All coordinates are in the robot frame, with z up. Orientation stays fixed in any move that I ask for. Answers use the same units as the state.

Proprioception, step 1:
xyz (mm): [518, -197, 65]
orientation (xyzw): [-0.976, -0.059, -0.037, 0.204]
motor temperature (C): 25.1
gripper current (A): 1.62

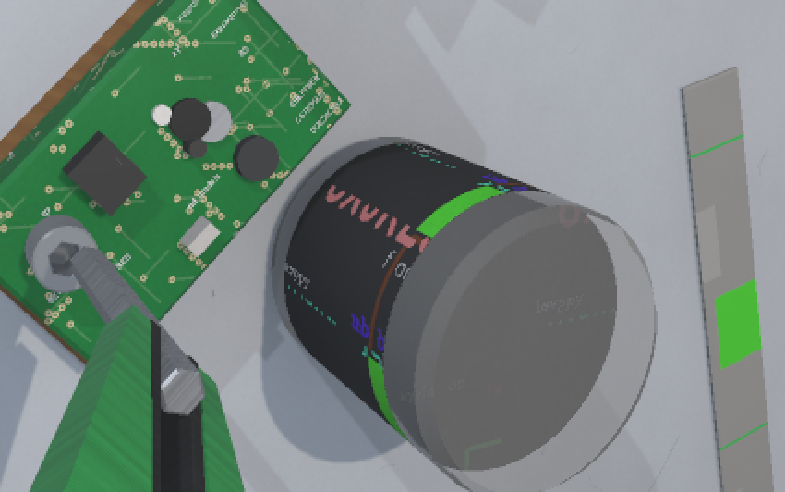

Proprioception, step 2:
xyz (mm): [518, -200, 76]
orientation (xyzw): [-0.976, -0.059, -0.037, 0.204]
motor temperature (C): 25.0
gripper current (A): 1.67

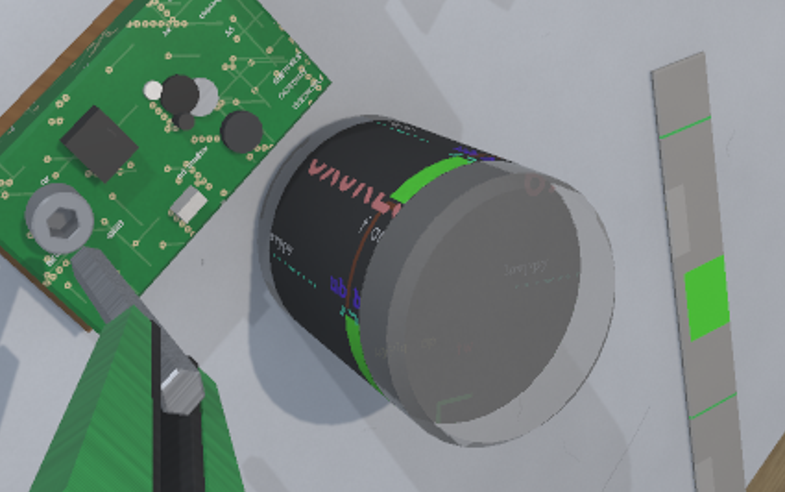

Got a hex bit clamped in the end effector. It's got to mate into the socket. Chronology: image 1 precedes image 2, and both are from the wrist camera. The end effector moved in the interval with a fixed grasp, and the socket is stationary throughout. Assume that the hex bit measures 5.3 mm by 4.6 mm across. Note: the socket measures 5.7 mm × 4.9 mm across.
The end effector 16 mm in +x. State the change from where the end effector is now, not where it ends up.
[16, 0, 0]
